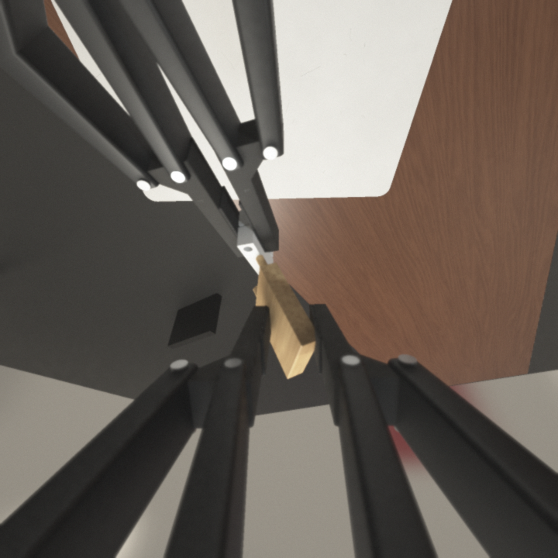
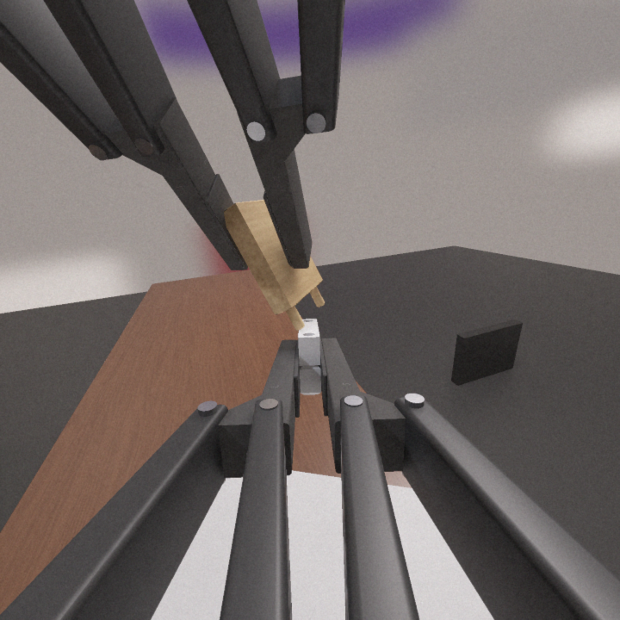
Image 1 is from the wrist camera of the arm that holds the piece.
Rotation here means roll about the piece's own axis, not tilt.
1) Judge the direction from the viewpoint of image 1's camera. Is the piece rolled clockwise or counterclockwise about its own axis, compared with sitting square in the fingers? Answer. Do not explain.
Clockwise
